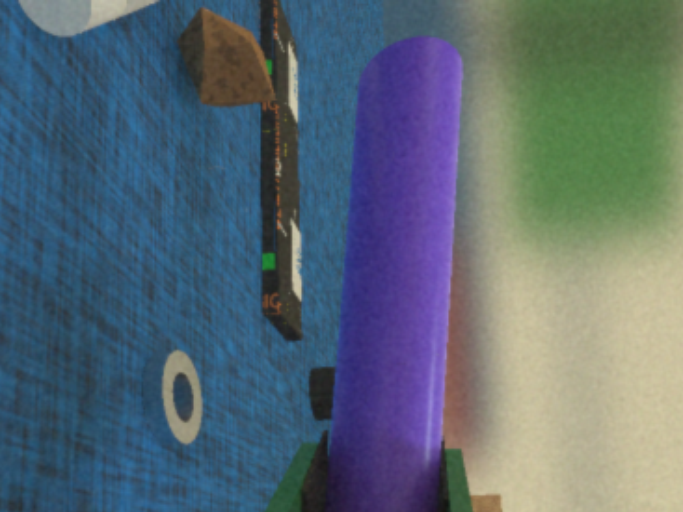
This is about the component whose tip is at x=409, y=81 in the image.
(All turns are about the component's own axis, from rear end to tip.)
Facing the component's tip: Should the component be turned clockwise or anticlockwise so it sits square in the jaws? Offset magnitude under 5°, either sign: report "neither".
clockwise
